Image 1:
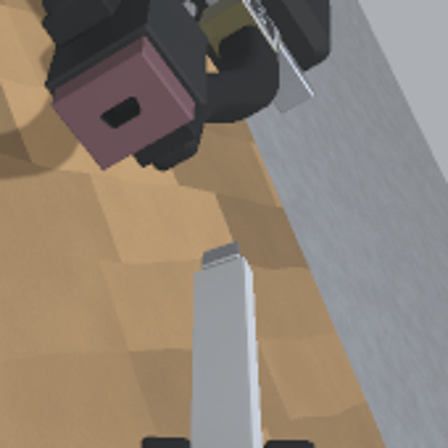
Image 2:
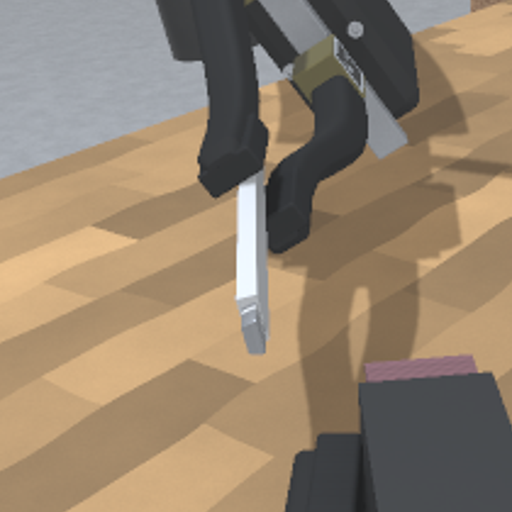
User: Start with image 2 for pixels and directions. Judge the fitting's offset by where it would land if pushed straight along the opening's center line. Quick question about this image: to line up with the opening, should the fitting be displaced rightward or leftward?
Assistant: It should be displaced rightward.
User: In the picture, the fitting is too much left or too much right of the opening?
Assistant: Too much left
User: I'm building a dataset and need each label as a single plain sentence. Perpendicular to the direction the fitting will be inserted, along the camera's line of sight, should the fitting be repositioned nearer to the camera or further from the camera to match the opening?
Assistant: It should be repositioned further from the camera.
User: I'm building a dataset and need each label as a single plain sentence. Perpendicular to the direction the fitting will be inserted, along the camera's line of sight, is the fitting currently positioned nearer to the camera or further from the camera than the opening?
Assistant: It is positioned nearer to the camera.
